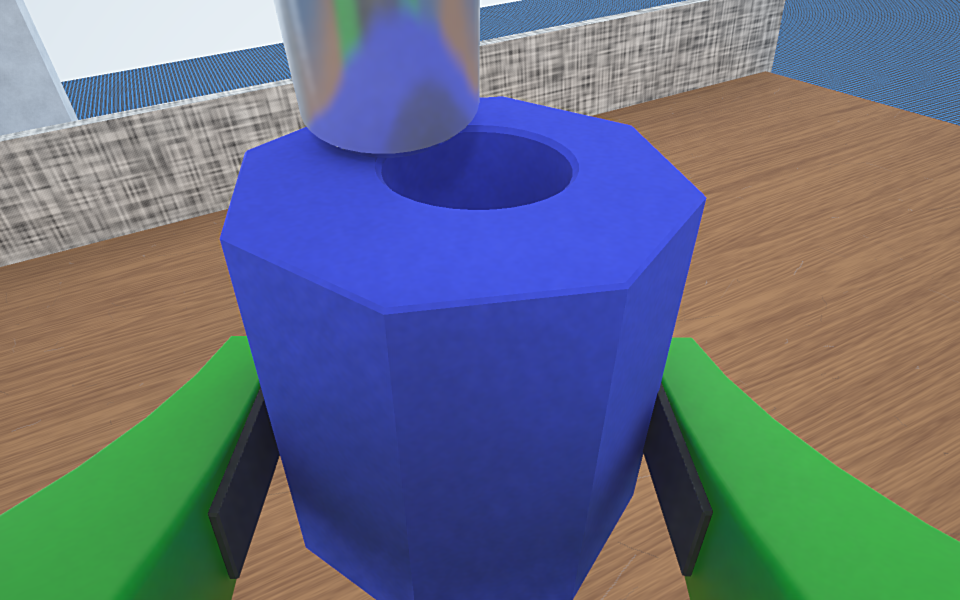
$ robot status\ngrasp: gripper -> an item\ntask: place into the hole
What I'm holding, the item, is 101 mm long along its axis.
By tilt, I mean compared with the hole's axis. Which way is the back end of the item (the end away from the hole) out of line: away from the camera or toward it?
Toward it
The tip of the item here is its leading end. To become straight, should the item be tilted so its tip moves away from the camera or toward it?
It should be tilted so its tip moves toward the camera.
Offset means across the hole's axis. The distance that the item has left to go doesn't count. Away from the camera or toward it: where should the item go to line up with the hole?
Toward it
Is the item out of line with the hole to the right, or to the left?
left
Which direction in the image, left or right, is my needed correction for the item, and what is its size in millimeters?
Right, 9.2 mm
